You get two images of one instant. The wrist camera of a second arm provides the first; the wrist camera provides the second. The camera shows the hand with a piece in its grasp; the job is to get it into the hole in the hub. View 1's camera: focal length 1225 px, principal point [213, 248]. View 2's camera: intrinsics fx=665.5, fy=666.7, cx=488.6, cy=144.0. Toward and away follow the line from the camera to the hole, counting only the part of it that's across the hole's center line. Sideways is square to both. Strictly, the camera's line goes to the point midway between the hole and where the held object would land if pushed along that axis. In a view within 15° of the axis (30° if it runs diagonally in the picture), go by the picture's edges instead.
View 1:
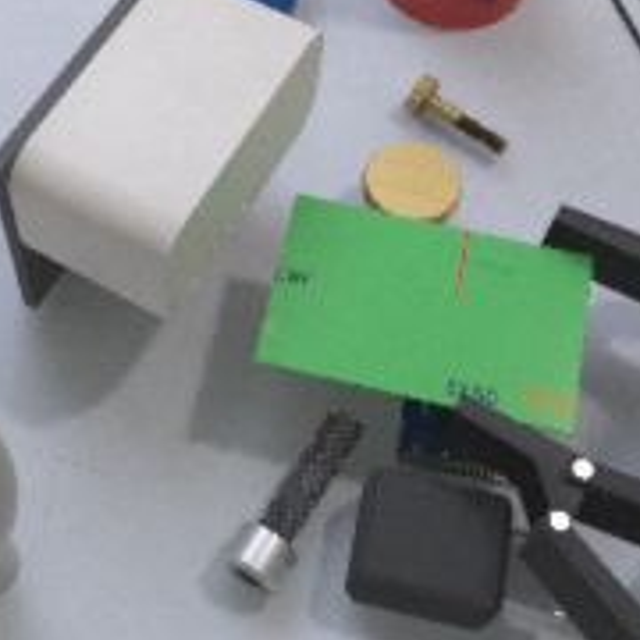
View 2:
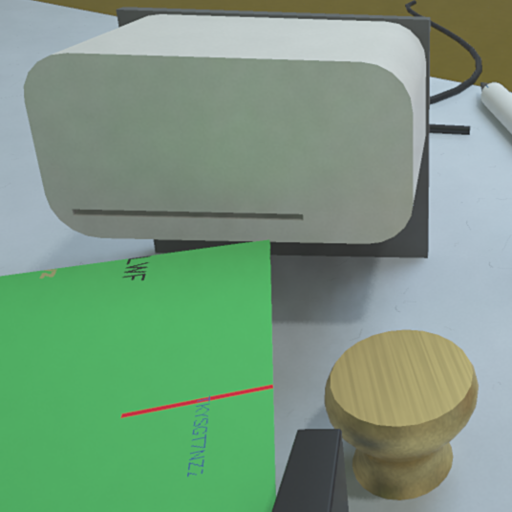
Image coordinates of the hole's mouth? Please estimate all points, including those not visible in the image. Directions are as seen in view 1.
[226, 233]
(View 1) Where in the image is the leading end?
[275, 274]
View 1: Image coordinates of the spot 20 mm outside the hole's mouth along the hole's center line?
[288, 265]
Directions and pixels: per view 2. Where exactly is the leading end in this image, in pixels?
[139, 258]
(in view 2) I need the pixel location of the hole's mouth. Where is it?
[188, 214]
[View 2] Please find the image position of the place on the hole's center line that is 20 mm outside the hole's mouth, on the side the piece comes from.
[151, 257]
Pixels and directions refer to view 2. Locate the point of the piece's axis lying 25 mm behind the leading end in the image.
[117, 326]
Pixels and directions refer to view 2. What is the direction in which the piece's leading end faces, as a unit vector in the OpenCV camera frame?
[-0.30, -0.35, 0.89]
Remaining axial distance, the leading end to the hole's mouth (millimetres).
18 mm
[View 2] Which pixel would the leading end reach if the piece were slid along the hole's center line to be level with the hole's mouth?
[174, 219]
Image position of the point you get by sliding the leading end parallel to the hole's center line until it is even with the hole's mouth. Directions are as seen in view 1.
[219, 245]
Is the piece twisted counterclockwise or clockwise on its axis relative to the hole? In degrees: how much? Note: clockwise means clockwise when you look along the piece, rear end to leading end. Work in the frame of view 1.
2° counterclockwise
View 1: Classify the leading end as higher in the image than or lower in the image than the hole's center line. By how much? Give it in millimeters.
4 mm lower
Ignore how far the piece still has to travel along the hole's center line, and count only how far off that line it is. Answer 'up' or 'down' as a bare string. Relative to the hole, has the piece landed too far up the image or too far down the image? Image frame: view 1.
down
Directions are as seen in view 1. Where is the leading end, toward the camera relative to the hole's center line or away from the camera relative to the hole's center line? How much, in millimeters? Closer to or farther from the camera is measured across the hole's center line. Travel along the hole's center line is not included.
0 mm
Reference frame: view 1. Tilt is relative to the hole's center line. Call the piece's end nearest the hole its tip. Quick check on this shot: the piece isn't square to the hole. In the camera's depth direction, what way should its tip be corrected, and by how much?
Away from the camera, 7°
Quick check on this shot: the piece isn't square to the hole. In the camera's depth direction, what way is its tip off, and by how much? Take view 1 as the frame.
Toward the camera, 7°
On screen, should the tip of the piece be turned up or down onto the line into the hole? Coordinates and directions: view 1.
up
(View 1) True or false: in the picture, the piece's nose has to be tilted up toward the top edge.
True
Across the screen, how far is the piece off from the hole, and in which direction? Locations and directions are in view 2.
2 mm to the left
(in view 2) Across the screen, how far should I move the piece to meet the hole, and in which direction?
2 mm to the right
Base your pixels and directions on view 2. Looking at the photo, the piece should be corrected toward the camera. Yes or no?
Yes
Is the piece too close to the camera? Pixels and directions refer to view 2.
No.
